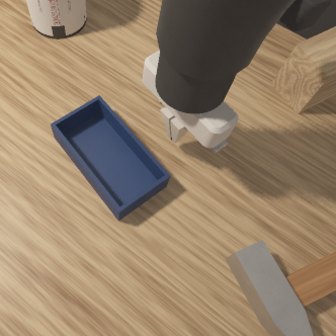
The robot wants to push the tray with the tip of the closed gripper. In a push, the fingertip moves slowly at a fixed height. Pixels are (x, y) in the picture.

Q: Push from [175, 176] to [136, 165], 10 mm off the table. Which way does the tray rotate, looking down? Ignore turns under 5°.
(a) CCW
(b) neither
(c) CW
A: c
